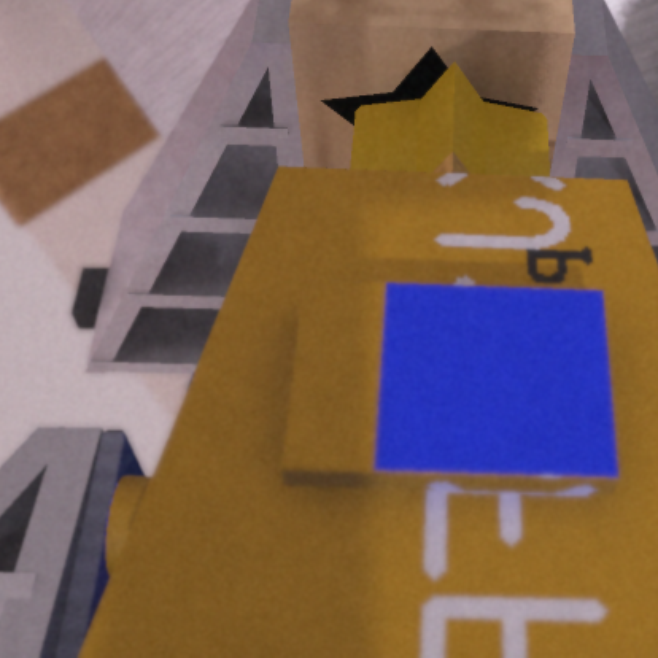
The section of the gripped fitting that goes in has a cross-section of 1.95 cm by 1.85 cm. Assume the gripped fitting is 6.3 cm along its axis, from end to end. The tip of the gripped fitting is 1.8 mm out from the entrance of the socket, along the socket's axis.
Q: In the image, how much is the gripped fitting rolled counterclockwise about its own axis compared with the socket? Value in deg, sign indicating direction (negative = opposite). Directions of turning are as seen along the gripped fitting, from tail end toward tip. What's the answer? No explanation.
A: 0

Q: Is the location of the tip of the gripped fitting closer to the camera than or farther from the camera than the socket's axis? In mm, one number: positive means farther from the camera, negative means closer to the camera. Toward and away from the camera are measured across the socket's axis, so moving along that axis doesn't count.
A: -2
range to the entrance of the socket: 11.6 cm
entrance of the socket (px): (429, 128)
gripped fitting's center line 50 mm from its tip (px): (439, 612)

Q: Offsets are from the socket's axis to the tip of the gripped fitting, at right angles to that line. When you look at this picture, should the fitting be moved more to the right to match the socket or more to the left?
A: left
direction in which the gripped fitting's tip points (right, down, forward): [0.00, -0.79, 0.61]

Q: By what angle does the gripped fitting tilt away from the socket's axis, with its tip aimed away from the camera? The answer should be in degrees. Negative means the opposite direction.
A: 1

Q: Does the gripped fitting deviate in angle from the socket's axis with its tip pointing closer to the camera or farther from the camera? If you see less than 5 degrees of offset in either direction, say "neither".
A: neither

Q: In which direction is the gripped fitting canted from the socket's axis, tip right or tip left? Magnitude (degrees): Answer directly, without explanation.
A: 0 degrees
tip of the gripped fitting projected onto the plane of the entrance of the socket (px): (450, 116)
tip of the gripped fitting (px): (450, 129)
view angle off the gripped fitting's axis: 47 degrees
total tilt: 1 degree
